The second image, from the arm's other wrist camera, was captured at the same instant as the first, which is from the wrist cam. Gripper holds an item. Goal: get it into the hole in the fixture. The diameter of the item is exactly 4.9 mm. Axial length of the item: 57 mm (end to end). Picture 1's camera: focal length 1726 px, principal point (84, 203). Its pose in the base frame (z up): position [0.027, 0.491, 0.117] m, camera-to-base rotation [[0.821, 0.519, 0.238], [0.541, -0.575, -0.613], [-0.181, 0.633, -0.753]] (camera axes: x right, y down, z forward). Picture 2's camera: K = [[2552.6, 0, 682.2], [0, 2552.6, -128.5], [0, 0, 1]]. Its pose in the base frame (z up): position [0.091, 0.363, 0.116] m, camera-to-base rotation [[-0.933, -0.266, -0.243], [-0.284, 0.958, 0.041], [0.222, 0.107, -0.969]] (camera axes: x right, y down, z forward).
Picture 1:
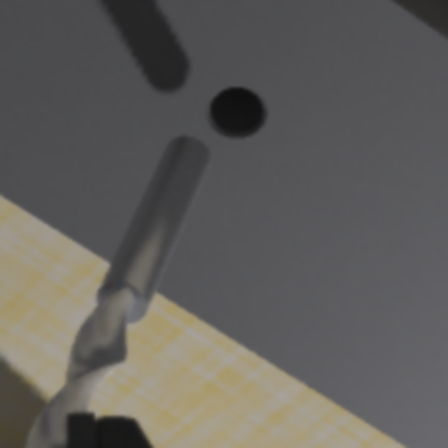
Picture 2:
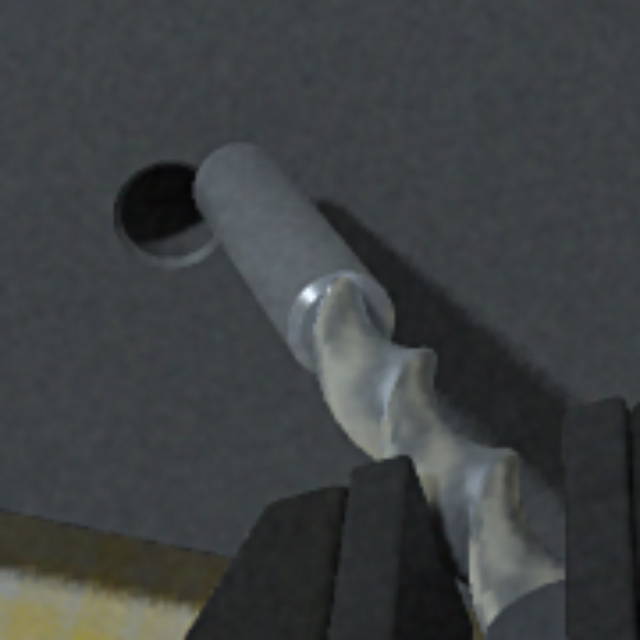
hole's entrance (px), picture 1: (236, 112)
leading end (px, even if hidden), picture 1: (189, 153)
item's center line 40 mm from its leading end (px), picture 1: (73, 408)
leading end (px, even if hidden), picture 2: (237, 185)
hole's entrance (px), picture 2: (171, 214)
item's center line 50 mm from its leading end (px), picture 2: (495, 533)
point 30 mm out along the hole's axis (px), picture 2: (163, 464)
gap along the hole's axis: 5.0 mm
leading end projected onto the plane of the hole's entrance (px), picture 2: (236, 152)
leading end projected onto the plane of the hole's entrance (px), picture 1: (192, 128)
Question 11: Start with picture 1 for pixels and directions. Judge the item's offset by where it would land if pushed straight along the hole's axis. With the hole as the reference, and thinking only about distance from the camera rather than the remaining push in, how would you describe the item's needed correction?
Closer to the camera
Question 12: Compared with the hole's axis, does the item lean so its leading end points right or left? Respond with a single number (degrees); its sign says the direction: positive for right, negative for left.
11.1
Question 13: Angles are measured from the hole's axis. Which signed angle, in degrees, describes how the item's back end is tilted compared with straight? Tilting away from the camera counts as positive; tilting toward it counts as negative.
+3.1°
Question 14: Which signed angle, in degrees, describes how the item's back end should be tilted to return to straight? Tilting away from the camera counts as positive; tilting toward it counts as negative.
-3.1°
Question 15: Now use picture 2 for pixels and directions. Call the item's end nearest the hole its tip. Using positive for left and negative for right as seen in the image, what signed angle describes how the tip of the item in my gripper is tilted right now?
9.7°
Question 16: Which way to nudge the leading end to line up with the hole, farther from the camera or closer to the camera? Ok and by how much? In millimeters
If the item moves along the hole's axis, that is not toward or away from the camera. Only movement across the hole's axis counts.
farther, 3.6 mm
